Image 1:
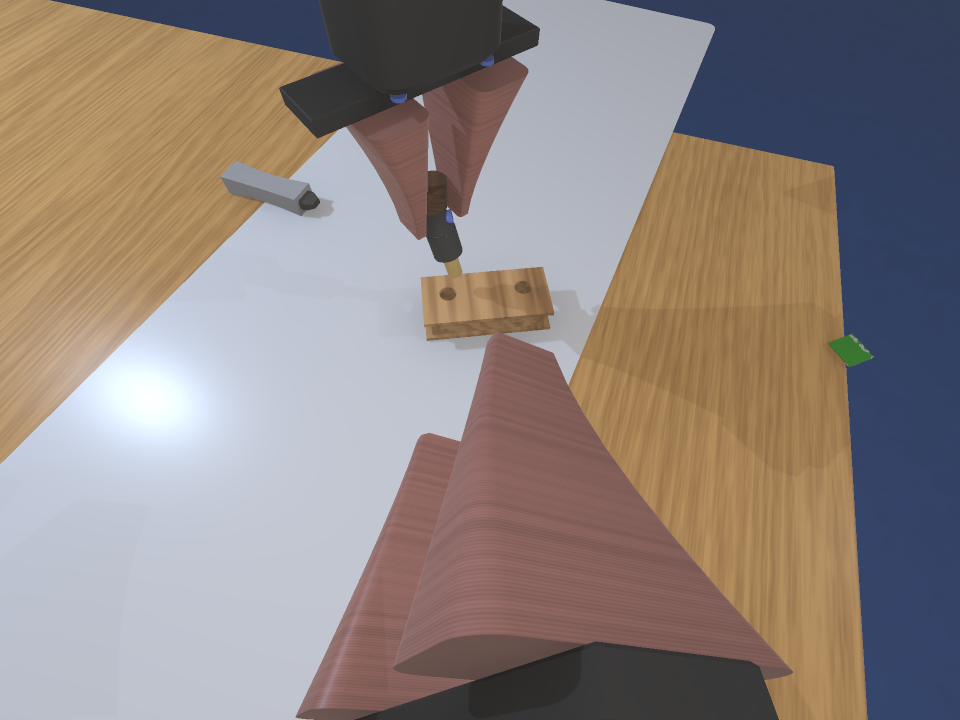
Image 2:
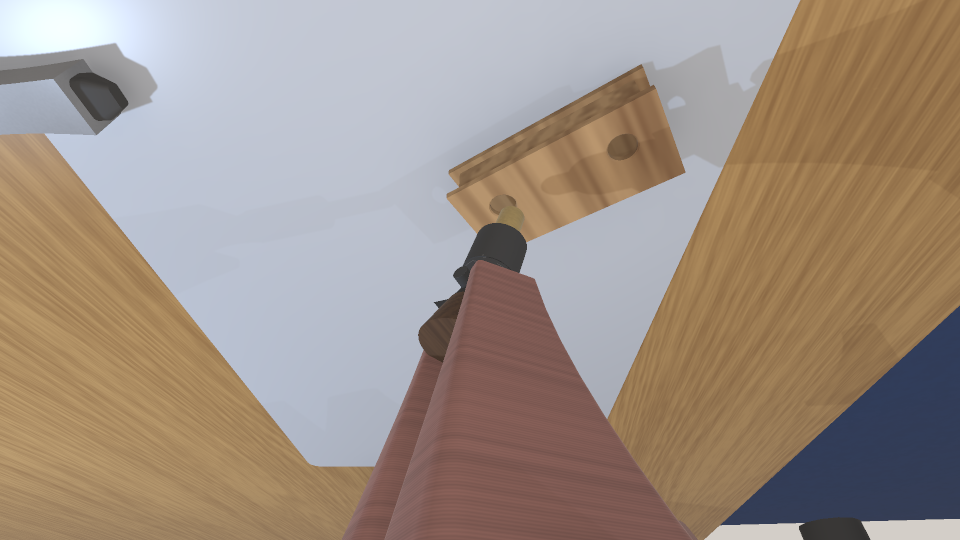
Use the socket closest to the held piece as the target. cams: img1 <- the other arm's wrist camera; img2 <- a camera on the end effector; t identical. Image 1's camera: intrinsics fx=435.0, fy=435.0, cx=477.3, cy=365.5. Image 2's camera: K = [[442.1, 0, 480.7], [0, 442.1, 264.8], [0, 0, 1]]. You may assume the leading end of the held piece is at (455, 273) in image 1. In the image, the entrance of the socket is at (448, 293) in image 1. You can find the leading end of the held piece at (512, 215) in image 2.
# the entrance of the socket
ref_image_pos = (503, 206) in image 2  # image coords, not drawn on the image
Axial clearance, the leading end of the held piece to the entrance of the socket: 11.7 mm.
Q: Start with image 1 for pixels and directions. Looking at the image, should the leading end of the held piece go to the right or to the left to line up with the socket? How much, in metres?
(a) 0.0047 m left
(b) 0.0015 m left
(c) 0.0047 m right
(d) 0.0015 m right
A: a

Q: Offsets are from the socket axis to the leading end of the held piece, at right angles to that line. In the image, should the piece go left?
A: Yes

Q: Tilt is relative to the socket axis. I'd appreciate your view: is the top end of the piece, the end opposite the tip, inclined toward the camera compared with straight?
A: No

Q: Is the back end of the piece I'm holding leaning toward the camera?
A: No.

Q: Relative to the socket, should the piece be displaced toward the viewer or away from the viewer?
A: Toward the viewer

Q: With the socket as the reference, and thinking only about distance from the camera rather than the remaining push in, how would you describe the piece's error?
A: Further from the camera than the target

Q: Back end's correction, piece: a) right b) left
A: a

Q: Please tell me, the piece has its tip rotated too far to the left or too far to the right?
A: Too far to the right.
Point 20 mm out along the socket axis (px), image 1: (446, 268)
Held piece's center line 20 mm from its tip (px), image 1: (444, 242)
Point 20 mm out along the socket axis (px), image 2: (505, 247)
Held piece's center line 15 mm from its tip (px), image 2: (500, 246)
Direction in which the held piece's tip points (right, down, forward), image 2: [0.28, -0.67, 0.69]
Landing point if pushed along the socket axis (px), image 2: (510, 192)
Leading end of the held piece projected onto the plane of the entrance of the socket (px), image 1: (456, 287)
